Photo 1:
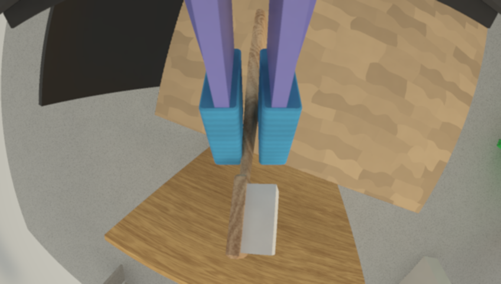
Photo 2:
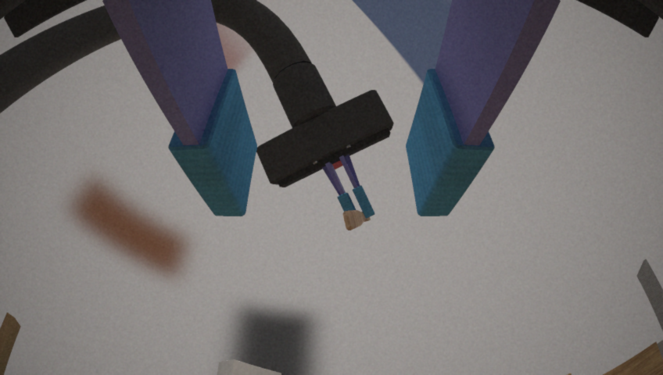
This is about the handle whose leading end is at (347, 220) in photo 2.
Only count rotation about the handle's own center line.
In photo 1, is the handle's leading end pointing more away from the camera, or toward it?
away

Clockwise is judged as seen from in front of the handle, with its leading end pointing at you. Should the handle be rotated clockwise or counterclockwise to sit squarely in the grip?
counterclockwise

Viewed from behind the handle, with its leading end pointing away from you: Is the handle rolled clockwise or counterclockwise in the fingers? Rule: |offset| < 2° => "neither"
counterclockwise
